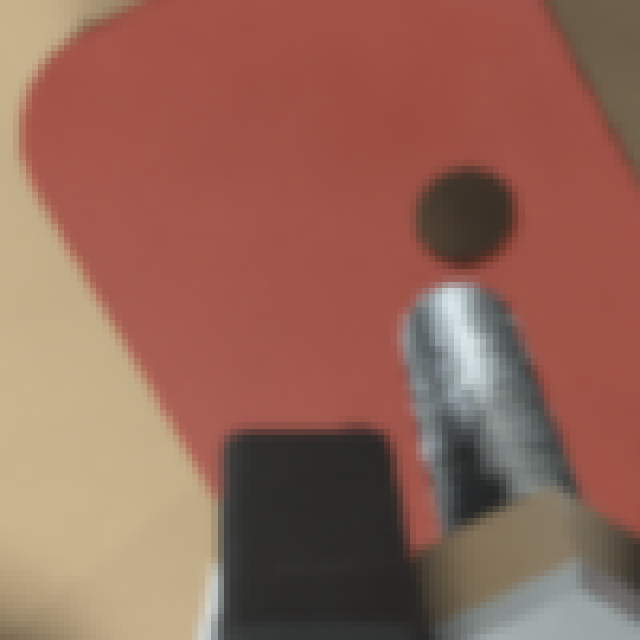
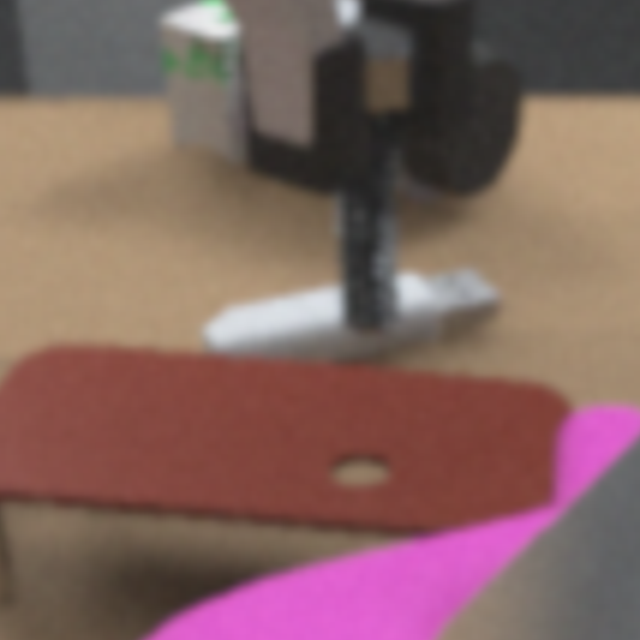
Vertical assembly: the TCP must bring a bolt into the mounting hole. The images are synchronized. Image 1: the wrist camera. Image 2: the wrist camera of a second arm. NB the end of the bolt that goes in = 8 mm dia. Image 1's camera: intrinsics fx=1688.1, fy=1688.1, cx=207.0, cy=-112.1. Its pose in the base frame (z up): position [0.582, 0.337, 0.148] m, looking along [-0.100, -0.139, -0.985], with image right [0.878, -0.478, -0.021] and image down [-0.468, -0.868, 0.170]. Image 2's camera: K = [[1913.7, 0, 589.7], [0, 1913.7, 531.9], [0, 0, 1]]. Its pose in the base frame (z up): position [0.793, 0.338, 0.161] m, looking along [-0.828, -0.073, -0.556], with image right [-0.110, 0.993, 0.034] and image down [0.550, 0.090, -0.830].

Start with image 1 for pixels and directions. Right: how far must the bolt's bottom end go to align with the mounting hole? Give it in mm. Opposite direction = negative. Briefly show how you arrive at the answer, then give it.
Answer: Leading end at x=459, y=336, mounting hole at x=467, y=218
Gap along the axis ≈ 21.2 mm
Pushed straight in, it lands at x=425, y=219
Its miss has a component of 40.3 px left
Scale that way ≈ 12.87 px/mm
Offset = 40.3 / 12.87 = 3.1 mm
So: 3.1
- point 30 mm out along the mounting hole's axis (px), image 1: x=531, y=397
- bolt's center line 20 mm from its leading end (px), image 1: x=506, y=497
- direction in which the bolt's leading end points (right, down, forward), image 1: [0.02, -0.17, 0.98]
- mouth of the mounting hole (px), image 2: x=360, y=468
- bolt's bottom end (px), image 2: x=370, y=321
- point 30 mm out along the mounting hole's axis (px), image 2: x=352, y=269
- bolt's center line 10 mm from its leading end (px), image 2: x=367, y=252
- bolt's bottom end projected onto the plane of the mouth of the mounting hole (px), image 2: x=374, y=458

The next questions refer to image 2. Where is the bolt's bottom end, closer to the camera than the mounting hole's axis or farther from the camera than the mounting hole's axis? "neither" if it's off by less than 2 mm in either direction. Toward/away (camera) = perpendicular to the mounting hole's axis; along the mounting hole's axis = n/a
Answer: farther
